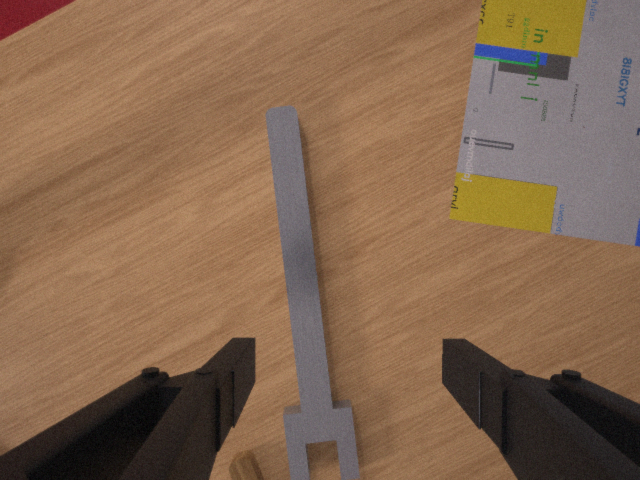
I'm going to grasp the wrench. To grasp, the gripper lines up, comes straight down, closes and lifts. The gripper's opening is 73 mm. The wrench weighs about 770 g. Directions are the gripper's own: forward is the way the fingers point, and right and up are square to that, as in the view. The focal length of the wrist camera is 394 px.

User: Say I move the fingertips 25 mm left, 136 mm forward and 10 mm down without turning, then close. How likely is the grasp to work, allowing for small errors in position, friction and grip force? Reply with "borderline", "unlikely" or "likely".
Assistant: borderline

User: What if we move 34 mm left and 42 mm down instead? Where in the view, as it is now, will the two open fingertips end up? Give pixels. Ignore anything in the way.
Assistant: (168, 465) and (353, 467)

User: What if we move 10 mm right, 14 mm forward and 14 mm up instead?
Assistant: (283, 316) and (454, 316)

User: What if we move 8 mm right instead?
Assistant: (276, 359) and (462, 360)

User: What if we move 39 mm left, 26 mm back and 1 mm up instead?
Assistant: (124, 380) and (347, 381)
